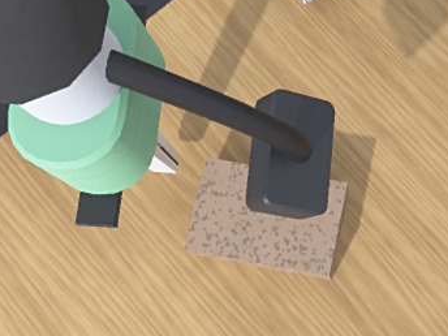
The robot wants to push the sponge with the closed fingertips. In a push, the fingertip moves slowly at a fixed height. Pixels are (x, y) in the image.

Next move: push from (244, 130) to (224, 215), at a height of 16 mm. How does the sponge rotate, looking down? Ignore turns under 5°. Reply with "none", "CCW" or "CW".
CCW

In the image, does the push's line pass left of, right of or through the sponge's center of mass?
Left of it

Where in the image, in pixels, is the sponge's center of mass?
(269, 218)

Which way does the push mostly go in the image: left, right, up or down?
down
